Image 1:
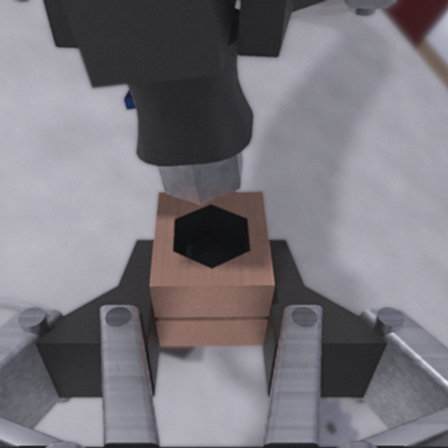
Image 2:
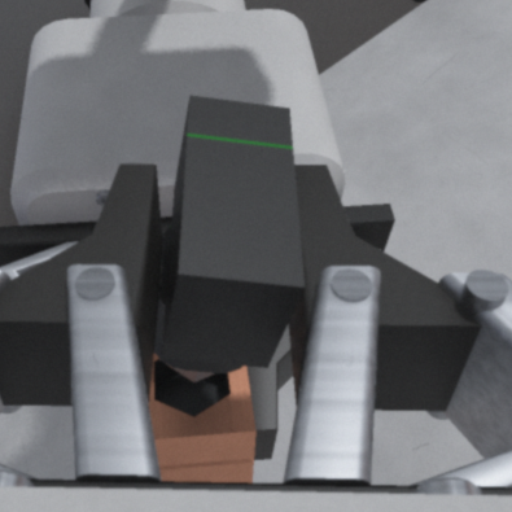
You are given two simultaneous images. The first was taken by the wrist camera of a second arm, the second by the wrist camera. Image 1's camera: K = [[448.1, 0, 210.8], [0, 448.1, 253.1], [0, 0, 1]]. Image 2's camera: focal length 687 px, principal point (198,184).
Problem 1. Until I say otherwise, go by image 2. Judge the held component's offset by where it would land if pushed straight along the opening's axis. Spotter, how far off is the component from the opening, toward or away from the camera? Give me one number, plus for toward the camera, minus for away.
+1.4 mm
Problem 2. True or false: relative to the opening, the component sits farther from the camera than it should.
False
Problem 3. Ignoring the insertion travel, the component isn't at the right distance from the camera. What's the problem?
It's too close to the camera.
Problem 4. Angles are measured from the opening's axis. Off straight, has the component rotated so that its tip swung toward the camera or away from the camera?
Away from the camera
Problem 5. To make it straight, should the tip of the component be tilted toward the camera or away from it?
The tip should be tilted 7° toward the camera.
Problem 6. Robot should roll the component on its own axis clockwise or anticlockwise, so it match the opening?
anticlockwise
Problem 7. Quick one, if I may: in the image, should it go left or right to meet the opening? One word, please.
left
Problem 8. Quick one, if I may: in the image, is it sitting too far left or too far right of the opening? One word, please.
right
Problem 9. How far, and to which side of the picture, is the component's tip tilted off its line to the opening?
9° to the left
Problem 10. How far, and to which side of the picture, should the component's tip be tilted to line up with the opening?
9° to the right
